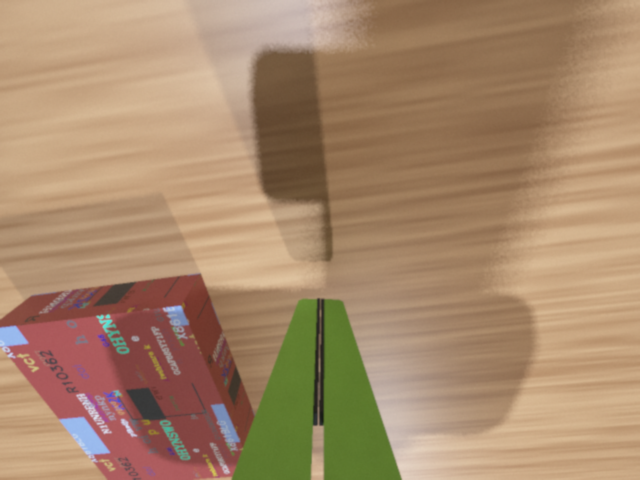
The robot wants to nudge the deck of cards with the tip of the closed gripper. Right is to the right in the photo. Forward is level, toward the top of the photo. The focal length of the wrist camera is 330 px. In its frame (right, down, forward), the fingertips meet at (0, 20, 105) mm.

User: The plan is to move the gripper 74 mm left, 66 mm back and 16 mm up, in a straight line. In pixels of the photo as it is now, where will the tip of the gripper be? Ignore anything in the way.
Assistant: (120, 470)

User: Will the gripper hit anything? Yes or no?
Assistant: Yes
